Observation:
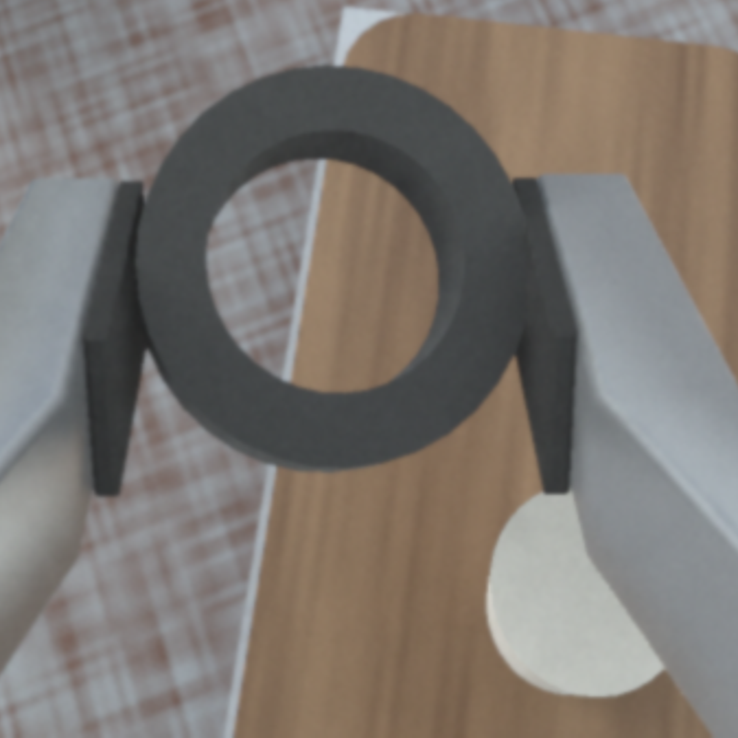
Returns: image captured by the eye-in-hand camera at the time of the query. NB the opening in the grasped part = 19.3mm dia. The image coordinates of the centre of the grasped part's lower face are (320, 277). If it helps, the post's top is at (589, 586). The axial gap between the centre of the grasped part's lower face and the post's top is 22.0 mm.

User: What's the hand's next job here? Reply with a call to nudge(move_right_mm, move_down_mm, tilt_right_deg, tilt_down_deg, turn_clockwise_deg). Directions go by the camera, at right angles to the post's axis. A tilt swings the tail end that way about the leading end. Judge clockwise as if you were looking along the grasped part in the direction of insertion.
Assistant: nudge(20.9, 21.7, -12, -5, 0)
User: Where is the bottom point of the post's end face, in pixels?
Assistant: (598, 696)
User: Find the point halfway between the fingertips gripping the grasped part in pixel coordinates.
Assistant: (328, 250)
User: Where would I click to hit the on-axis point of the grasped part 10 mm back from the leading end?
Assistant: (336, 257)
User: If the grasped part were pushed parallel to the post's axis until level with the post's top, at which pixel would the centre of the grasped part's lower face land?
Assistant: (341, 334)
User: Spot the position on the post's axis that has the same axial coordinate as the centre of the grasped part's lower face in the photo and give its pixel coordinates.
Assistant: (609, 568)
